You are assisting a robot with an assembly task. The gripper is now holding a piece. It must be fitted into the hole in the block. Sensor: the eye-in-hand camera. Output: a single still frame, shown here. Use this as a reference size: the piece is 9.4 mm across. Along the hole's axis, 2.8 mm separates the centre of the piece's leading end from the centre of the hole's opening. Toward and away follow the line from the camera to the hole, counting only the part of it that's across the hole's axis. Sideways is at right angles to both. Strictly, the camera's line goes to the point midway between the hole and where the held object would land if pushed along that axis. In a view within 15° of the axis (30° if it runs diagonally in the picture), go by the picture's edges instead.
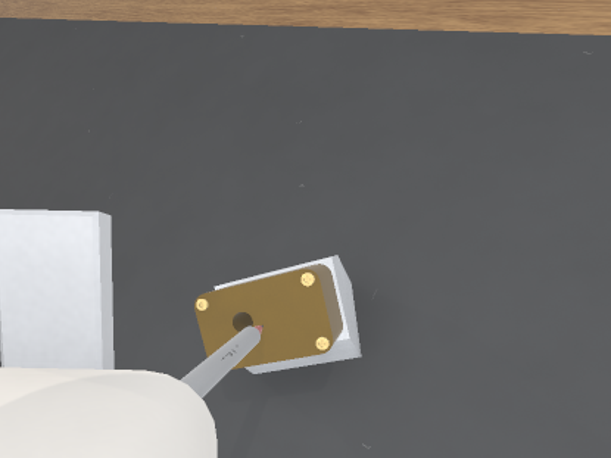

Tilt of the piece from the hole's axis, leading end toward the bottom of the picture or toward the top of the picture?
up

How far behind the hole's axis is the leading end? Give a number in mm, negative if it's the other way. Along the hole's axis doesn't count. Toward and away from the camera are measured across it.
-10

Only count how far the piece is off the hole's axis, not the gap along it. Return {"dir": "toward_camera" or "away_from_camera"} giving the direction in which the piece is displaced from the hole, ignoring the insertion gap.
{"dir": "toward_camera"}

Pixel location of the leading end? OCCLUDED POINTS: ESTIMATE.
[262, 325]

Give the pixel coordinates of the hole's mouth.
[242, 322]

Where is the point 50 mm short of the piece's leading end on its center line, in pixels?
[230, 354]

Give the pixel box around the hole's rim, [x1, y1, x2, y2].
[232, 311, 252, 333]

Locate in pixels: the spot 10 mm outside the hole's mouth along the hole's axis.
[236, 326]

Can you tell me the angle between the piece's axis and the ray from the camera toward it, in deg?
21°

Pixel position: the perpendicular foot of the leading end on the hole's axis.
[240, 323]

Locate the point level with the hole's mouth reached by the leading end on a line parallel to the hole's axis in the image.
[264, 324]
